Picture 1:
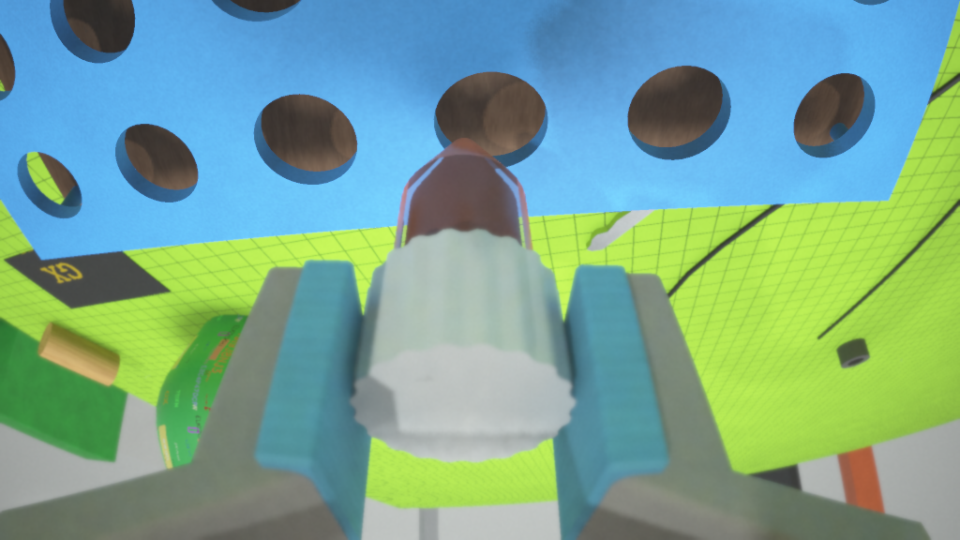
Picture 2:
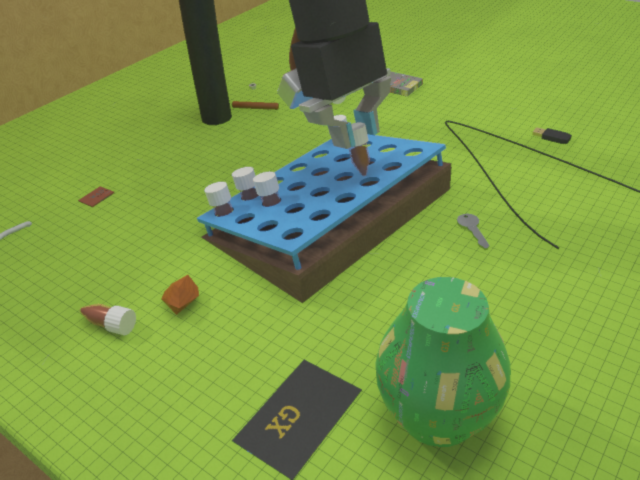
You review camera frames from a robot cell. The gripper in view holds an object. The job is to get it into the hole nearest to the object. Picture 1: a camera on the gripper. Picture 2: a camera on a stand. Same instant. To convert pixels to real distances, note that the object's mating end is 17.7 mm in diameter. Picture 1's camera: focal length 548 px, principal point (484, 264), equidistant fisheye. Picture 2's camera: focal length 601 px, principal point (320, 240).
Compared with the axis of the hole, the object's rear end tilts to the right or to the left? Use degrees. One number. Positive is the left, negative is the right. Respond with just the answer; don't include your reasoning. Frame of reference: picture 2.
0.9
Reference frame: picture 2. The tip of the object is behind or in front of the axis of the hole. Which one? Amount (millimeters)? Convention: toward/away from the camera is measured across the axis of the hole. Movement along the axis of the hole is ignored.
2.8 mm in front
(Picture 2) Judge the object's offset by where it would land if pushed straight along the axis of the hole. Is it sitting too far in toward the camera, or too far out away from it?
Too far in toward the camera
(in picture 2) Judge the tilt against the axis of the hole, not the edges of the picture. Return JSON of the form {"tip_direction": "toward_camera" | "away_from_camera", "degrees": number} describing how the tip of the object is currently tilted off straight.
{"tip_direction": "toward_camera", "degrees": 2.2}
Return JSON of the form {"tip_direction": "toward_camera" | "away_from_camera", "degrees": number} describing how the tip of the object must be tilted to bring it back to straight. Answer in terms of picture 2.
{"tip_direction": "away_from_camera", "degrees": 2.2}
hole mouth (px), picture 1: (491, 123)
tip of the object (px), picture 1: (464, 149)
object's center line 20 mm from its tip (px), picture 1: (463, 226)
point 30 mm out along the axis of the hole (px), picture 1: (495, 238)
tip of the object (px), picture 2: (364, 175)
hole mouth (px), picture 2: (369, 181)
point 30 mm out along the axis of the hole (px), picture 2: (363, 152)
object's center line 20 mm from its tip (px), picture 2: (359, 156)
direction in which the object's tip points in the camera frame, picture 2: [0.24, 0.86, 0.45]
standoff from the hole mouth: 8.7 mm
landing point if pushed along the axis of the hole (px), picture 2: (366, 183)
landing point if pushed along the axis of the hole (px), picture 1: (465, 122)
